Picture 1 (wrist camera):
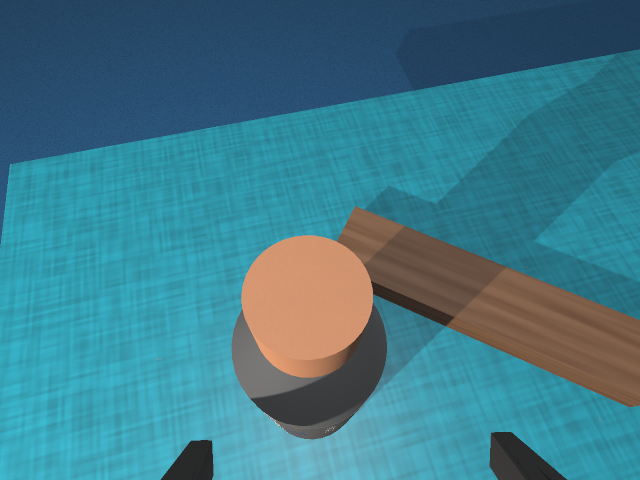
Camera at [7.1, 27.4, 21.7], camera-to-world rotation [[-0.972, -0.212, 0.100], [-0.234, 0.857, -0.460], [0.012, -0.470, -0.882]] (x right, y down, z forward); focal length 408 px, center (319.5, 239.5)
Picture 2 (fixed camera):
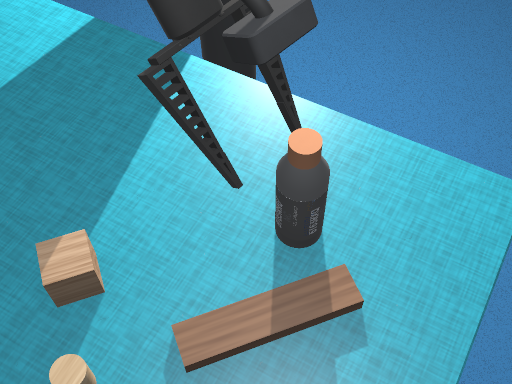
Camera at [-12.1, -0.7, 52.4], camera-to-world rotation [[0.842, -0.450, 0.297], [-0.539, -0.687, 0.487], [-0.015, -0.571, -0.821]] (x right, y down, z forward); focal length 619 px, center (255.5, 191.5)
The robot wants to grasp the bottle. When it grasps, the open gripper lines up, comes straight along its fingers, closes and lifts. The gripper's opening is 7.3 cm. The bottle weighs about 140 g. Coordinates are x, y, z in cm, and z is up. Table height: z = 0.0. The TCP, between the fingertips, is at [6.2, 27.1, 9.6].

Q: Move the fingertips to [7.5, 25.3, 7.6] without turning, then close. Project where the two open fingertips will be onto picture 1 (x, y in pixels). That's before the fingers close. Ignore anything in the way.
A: [208, 387] and [430, 381]

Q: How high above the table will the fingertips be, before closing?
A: 7.6 cm

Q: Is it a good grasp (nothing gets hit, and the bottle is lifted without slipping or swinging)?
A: Yes.

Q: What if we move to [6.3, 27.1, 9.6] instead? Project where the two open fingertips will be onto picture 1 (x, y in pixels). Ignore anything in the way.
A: [207, 455] and [484, 447]

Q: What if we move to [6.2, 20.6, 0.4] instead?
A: [294, 322] and [430, 319]

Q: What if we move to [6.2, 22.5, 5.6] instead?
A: [275, 331] and [457, 327]

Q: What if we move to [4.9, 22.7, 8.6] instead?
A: [305, 318] and [525, 314]

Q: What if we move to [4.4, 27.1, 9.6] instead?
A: [278, 472] and [558, 464]

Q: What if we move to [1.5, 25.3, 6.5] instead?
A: [384, 434] and [597, 428]

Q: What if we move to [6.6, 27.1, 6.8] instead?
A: [220, 454] and [445, 447]
